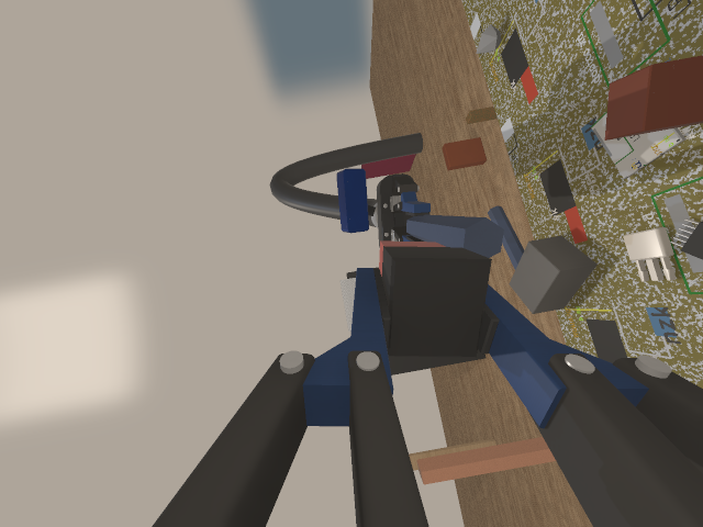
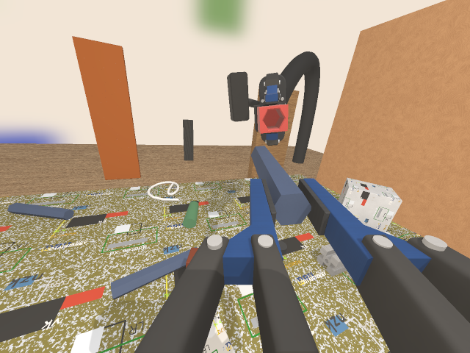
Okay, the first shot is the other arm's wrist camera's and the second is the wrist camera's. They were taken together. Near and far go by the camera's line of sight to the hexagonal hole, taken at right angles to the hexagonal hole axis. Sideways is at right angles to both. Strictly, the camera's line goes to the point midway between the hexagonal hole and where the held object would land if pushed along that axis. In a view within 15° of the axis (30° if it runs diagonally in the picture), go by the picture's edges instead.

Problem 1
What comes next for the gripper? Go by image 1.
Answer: Move the held hexagonal piece 28.6 mm down in the image and 23.0 mm toward the camera. Then slide it straight in.

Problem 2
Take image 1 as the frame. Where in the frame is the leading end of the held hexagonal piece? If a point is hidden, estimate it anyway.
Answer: [483, 240]

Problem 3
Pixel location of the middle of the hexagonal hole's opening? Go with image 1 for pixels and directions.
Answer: [405, 271]

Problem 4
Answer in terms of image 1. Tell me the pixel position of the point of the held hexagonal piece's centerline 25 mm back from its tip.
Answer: [458, 235]

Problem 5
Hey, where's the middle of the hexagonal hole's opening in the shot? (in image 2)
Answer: [273, 119]

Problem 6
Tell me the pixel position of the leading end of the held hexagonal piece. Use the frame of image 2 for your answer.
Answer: [260, 154]

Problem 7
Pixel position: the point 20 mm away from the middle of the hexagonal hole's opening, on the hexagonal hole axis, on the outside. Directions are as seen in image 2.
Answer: [278, 121]

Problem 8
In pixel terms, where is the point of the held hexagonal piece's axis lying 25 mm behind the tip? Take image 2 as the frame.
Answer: [264, 161]

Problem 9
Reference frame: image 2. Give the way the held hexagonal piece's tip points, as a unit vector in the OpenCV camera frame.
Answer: [-0.01, -0.39, 0.92]

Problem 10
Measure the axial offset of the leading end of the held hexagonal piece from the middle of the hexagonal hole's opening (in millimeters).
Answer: 0.5

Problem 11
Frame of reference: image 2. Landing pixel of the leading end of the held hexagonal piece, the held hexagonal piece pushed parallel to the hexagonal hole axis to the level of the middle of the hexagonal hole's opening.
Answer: [260, 154]

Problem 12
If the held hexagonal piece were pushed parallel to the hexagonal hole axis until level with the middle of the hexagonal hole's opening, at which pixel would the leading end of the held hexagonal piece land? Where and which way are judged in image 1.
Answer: [483, 240]

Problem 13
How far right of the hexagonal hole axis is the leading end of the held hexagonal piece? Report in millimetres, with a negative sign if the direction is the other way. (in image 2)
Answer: -11.3
